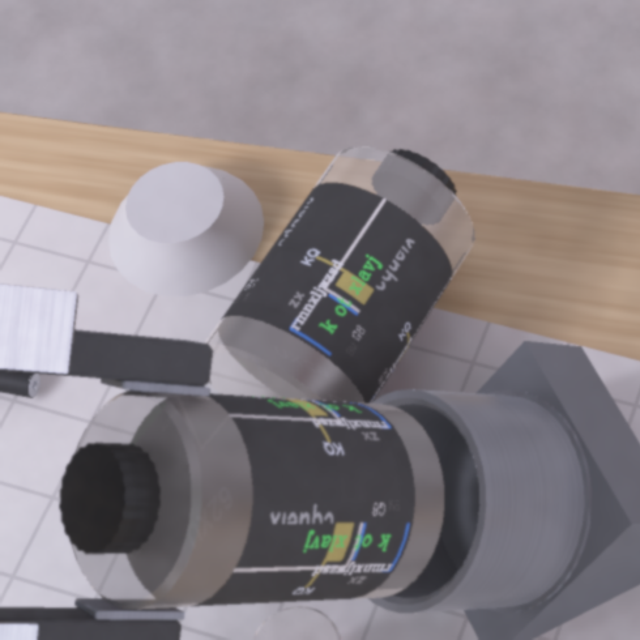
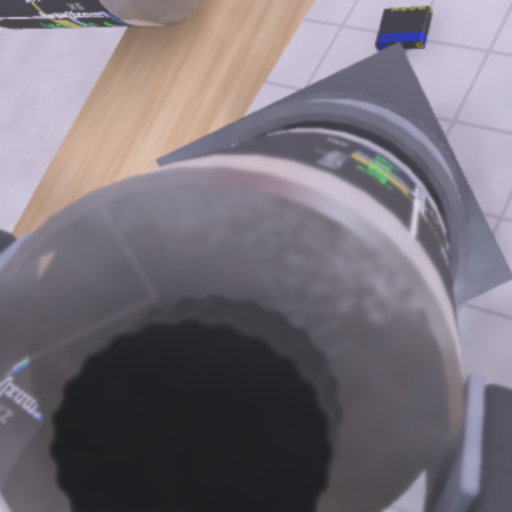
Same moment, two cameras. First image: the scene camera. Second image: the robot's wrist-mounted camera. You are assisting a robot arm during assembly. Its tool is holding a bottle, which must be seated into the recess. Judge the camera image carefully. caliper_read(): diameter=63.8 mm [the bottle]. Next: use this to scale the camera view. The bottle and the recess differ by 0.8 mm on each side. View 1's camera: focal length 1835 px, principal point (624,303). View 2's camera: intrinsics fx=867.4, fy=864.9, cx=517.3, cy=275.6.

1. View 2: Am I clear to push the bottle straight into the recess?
Yes. It's lined up and straight, so guide it straight in.

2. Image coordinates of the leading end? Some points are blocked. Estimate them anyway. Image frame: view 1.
(380,500)

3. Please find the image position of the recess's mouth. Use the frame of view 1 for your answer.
(404,500)

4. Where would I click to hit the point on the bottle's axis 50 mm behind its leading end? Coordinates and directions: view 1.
(262,499)

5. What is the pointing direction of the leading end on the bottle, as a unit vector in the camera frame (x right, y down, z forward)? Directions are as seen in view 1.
[0.63, 0.09, 0.77]

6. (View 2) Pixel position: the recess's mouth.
(322,251)

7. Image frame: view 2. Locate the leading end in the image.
(316,261)

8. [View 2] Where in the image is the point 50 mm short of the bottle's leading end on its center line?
(282,313)

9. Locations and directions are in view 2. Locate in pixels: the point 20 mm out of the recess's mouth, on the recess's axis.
(312,266)

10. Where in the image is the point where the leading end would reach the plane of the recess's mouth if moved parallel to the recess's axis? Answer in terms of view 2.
(322,252)

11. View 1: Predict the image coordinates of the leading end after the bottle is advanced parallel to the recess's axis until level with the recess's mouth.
(403,500)

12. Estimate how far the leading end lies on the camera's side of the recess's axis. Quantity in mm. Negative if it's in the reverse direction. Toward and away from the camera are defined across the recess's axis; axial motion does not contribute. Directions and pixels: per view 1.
-0.4
